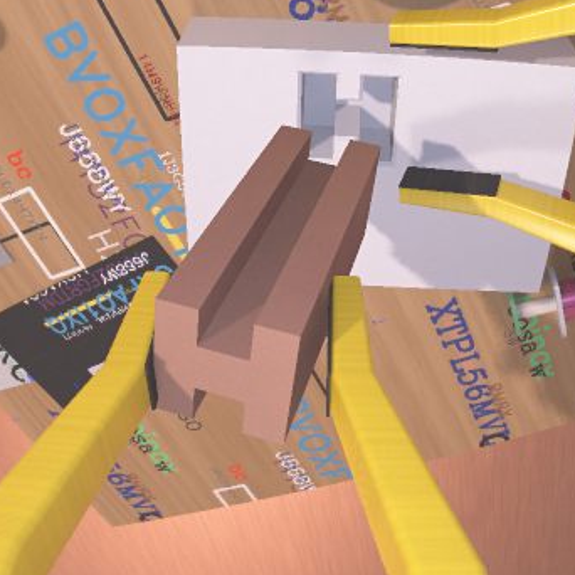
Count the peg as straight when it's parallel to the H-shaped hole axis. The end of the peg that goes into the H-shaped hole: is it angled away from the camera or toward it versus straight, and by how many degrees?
Away from the camera, 5.3°
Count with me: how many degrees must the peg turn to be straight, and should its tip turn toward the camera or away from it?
5.3 degrees, toward the camera.
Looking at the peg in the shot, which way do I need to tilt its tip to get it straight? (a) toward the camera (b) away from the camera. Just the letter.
a
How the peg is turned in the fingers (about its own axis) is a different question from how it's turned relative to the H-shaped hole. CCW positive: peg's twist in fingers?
-7.3°
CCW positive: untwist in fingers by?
+7.3°
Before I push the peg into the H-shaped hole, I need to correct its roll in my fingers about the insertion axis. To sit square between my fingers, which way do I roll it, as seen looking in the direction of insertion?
Counterclockwise
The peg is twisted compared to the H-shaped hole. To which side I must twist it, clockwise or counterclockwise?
Counterclockwise
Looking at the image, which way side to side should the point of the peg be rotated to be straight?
Left
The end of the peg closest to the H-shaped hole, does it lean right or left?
It leans right.
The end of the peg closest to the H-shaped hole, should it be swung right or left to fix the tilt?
It should be swung left.
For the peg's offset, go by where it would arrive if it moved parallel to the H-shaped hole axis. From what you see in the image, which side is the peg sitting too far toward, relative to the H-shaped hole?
The left
